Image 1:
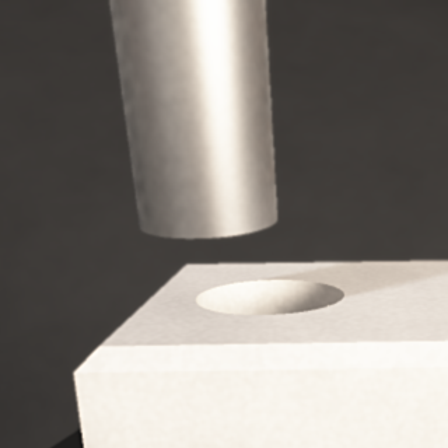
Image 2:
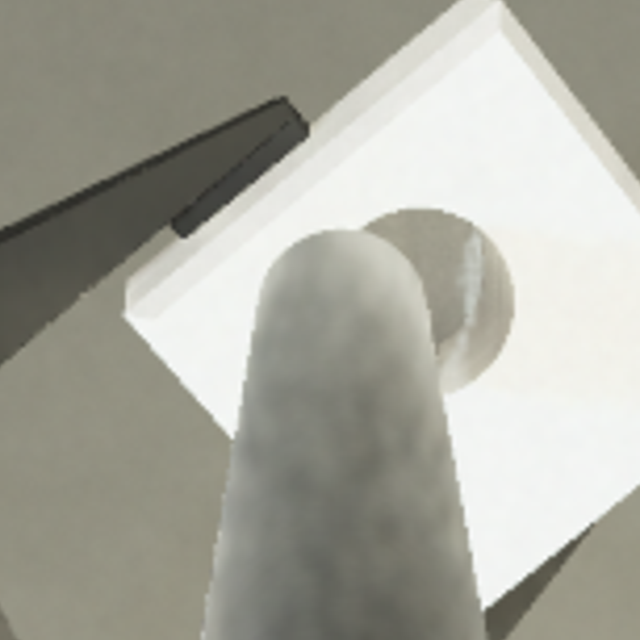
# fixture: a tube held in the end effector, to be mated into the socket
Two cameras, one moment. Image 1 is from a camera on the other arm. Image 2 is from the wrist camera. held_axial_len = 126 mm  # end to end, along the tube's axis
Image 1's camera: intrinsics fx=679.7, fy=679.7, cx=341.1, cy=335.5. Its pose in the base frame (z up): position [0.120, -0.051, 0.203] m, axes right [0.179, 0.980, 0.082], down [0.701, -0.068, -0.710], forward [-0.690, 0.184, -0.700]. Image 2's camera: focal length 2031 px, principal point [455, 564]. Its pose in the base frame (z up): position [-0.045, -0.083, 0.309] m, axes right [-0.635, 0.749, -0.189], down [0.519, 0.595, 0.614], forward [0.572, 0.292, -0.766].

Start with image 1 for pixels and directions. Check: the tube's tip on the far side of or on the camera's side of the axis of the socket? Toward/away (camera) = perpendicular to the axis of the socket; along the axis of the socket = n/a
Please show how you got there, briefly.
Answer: Image 1: leading end at [209, 221], socket at [270, 295]
Image 2: leading end at [341, 313], socket at [419, 305]
Let g be the gap along the axis, d the offset away from image 1's camera, and s the offset to the right in image 1
s ≈ -6.8 mm
In image 1 it looks 8.7 mm out along the axis: 0.97 g + 0.23 d + 0.01 s = 8.7
In image 2 it looks -6.2 mm across the axis (right is positive): 0.97 d + 0.23 s = -6.2
Solving: g = 10.2 mm, d = -4.8 mm
Answer: camera's side
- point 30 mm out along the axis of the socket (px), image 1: [259, 39]
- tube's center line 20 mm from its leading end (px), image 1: [191, 30]
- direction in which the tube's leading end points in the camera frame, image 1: [0.02, 0.93, 0.38]
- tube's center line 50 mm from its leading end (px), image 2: [343, 484]
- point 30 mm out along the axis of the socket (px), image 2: [461, 369]
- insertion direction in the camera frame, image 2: [-0.13, -0.30, 0.95]
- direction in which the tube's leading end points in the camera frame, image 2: [-0.05, -0.35, 0.94]
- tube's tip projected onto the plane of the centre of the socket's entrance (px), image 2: [333, 294]
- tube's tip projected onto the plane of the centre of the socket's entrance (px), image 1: [215, 307]
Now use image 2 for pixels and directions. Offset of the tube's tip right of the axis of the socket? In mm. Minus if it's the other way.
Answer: -8.2
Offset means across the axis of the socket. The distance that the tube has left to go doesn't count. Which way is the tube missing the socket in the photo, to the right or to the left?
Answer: It's missing it to the left.
